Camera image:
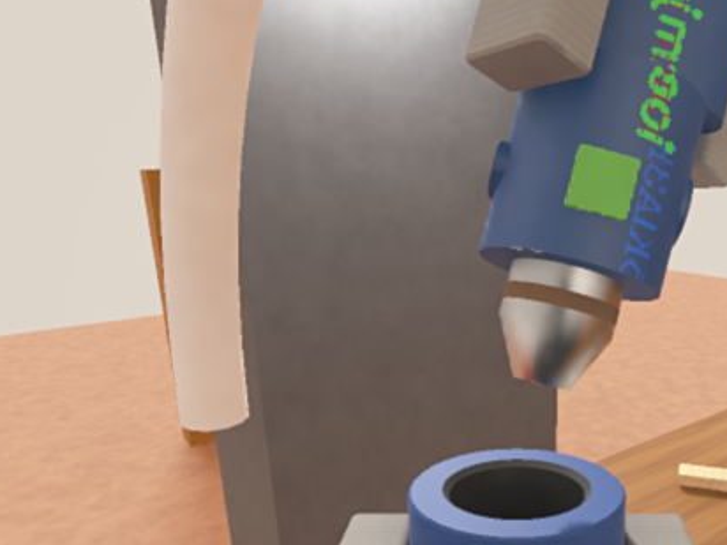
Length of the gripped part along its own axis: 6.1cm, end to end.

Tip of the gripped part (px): [540, 383]
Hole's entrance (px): [517, 486]
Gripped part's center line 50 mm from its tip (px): [623, 59]
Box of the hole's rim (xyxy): [448, 461, 585, 516]
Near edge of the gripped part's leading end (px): [543, 384]
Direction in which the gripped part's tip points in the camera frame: [-0.25, 0.97, -0.04]
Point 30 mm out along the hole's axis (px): [517, 272]
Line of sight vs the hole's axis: 66°
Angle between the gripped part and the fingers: 0°
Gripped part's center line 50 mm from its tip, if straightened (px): [543, 12]
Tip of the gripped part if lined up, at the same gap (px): [517, 395]
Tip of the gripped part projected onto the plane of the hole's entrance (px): [540, 469]
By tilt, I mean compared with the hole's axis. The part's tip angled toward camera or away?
toward
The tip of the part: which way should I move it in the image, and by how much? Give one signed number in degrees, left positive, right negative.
-14°
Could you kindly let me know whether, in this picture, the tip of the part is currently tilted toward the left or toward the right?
The tip is tilted toward the left.
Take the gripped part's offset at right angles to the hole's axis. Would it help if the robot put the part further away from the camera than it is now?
No
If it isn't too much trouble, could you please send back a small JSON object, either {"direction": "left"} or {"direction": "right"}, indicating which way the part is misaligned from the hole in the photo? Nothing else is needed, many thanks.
{"direction": "right"}
